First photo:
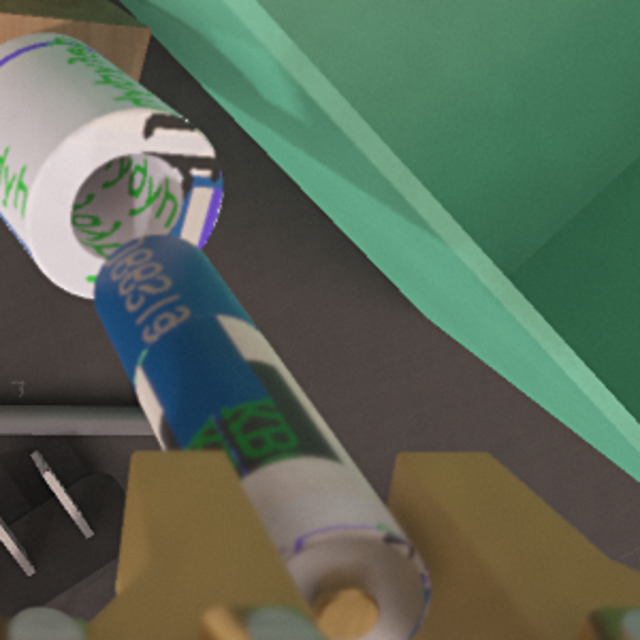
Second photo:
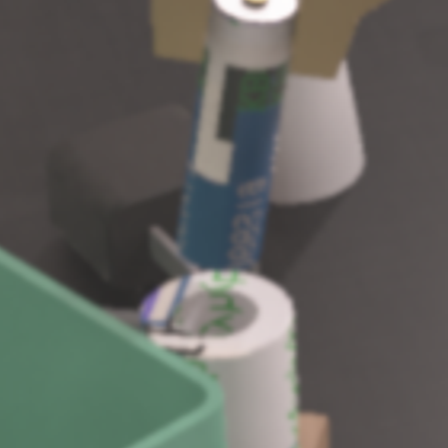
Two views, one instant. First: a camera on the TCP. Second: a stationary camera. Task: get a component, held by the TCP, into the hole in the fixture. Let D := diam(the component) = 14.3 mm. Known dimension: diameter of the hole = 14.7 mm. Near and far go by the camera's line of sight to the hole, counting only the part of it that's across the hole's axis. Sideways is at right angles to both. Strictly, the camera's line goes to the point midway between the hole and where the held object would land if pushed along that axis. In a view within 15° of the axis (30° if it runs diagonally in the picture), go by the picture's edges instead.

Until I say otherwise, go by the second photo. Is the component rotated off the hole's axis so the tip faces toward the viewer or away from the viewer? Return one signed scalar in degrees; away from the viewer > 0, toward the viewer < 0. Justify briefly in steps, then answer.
If it were straight, the component would be seen about 56° from end-on
It's seen about 55° from end-on
Its tail end leans 56 - 55 = 1° toward the viewer, so its tip points away from the viewer
Final answer: 1

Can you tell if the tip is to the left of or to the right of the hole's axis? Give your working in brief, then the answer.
Tip at (217, 250), hole at (215, 313)
Gap along the axis ≈ 8.9 mm
Pushed straight in, it lands at (220, 293)
Its miss has a component of 5.7 px to the right
Scale that way ≈ 5.86 px/mm
Offset = 5.7 / 5.86 = 1.0 mm
Final answer: right

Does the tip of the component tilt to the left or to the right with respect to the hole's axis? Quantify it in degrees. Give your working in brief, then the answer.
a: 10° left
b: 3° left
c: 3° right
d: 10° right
Tip at (217, 250)
30 mm back along its center line: (239, 102)
If it were straight, that would be at (208, 99)
The difference has a component of 30.9 px to the right
At about 6.06 px/mm, that's 30.9 / 6.06 = 5.1 mm
Its tail end leans asin(5.1 / 30) = 10° that way, so its tip points to the left
Final answer: a

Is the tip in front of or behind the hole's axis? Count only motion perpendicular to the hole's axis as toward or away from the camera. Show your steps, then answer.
The second photo: tip at (217, 250), hole at (215, 313)
The first photo: tip at (152, 287), hole at (126, 208)
Let g be the gap along the axis, d the offset away from the second photo's camera, and s the offset to the right in the second photo
s ≈ 1.0 mm
In the second photo it looks 10.7 mm out along the axis: 0.82 g + 0.57 d = 10.7
In the first photo it looks 4.4 mm across the axis (down is positive): 0.62 d + 0.78 s = 4.4
Solving: g = 9.0 mm, d = 5.8 mm
Final answer: behind

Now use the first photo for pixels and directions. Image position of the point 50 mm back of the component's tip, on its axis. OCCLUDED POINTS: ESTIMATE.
(341, 606)

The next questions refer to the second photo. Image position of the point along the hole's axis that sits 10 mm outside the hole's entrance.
(212, 264)

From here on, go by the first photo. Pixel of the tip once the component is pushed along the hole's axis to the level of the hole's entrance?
(119, 251)
